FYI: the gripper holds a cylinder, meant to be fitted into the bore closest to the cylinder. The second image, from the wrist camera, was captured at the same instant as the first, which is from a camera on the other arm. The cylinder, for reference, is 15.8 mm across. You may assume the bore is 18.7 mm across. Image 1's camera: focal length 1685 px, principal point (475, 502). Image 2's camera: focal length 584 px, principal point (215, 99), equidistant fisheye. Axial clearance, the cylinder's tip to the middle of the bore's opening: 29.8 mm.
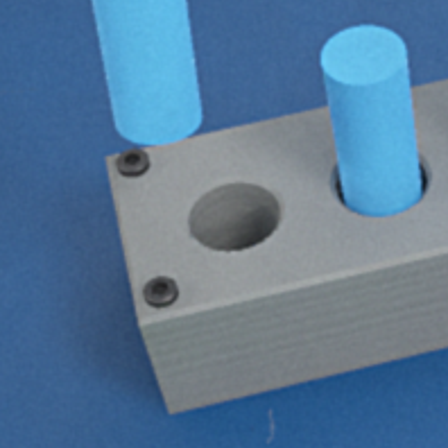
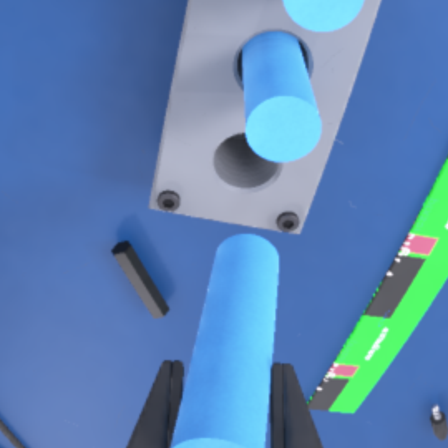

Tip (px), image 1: (158, 119)
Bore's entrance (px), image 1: (233, 213)
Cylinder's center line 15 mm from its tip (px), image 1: (147, 48)
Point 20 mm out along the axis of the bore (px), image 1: (215, 140)
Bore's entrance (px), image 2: (246, 163)
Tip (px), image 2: (247, 260)
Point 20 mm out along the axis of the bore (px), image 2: (248, 206)
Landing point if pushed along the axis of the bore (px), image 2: (244, 190)
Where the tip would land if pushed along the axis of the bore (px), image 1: (190, 229)
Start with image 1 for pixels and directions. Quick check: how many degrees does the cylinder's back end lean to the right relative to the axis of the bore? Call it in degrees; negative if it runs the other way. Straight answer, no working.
+5
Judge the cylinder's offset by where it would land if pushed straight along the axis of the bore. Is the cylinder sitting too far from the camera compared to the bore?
No
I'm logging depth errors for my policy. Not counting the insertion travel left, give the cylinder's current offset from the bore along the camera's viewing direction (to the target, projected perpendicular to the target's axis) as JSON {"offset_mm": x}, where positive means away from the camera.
{"offset_mm": -2}
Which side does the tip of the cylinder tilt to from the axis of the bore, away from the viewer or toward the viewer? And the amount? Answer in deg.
7° toward
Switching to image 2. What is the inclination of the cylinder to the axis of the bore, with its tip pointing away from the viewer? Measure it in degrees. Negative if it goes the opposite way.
+7
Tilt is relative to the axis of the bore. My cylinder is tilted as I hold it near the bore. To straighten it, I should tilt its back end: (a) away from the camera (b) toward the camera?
a
